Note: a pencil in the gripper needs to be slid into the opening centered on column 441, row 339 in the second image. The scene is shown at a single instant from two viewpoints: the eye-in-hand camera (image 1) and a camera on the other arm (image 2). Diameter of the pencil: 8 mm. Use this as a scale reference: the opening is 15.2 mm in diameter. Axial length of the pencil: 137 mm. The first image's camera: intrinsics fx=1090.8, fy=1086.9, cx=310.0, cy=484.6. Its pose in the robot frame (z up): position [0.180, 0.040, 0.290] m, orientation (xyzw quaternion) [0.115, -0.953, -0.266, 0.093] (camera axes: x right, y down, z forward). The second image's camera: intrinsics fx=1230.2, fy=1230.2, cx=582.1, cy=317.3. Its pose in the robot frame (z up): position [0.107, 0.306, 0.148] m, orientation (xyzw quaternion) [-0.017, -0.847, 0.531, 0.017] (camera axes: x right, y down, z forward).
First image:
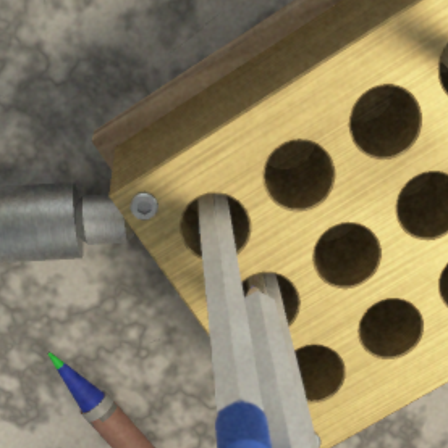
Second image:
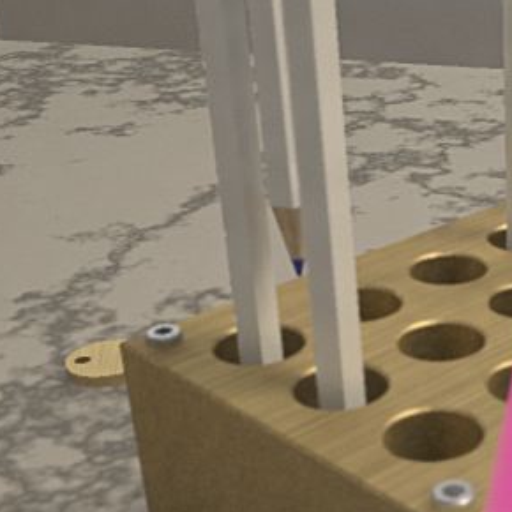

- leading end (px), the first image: (253, 287)
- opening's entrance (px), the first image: (347, 256)
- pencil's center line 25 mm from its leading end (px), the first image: (262, 331)
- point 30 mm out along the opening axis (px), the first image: (368, 306)
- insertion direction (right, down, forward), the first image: [-0.12, -0.53, 0.84]
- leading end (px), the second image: (299, 275)
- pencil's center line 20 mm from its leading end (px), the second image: (287, 155)
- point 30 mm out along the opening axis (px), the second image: (434, 174)
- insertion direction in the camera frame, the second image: [-0.01, 0.90, 0.44]
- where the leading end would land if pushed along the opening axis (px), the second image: (307, 359)
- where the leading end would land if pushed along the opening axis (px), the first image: (248, 262)
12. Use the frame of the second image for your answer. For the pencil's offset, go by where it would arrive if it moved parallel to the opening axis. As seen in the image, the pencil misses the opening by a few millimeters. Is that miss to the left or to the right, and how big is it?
To the left, 22.5 mm
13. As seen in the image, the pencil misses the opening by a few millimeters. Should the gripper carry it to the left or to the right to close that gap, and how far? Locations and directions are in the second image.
To the right, 22.5 mm
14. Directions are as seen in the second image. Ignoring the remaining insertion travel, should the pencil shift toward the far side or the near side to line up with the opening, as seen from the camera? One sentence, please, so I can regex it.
It should shift toward the far side.
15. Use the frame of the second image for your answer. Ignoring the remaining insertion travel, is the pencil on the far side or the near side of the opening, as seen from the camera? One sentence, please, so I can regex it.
It is on the near side.
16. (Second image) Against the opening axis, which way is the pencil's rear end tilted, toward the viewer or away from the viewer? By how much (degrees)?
away, 1.5°
